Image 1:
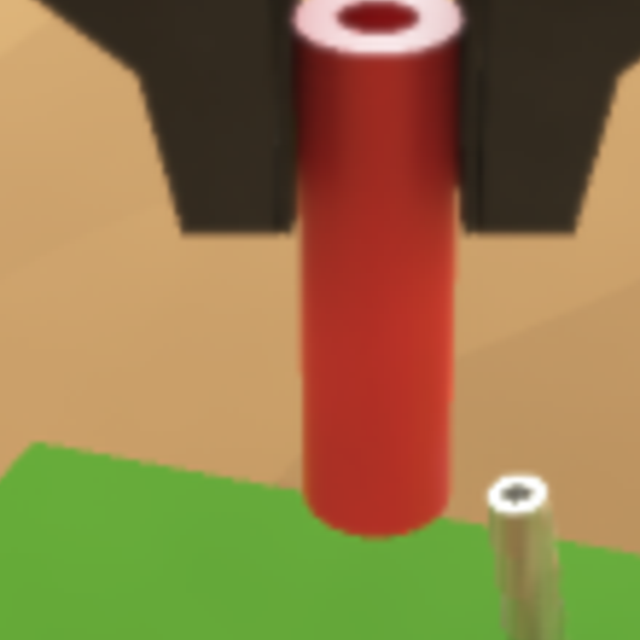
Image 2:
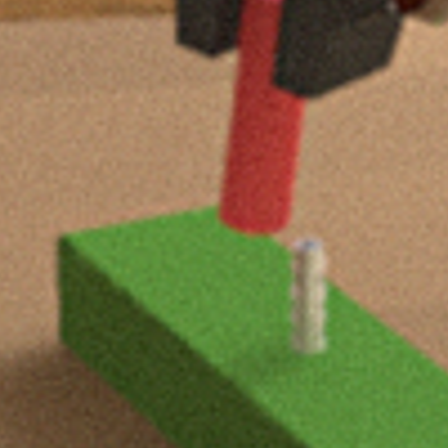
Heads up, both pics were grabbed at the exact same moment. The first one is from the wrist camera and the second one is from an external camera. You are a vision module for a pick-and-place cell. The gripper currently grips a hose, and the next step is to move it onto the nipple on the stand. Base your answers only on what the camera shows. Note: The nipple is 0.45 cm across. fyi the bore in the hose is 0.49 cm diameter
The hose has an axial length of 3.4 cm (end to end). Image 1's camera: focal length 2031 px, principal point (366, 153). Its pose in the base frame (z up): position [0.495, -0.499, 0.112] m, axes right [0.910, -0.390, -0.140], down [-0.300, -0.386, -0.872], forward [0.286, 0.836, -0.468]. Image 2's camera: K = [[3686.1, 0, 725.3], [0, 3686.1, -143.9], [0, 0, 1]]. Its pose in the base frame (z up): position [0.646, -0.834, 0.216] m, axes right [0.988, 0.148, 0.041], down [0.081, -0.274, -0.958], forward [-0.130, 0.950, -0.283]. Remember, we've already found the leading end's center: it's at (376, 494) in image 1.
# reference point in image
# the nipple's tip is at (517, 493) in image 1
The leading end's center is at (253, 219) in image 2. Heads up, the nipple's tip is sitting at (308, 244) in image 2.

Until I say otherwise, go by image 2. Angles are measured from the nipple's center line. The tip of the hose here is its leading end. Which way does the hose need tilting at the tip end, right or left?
Right
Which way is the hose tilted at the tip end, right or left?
Left
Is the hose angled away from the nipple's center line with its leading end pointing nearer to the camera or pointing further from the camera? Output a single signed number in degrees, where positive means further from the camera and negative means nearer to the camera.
5
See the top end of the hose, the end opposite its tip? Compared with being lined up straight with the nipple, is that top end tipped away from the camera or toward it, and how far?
Toward the camera, 5 degrees.
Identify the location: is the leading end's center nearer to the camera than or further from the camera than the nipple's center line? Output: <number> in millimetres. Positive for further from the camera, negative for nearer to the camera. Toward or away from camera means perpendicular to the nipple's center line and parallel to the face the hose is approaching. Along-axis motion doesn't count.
5.4
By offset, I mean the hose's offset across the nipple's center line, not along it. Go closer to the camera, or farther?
Closer.
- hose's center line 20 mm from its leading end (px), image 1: (377, 224)
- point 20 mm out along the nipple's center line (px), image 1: (481, 227)
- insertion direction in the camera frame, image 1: [0.14, 0.87, 0.47]
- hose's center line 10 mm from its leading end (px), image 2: (262, 150)
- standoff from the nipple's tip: 1.4 mm
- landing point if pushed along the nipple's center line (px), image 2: (253, 229)
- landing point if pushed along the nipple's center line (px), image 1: (379, 510)
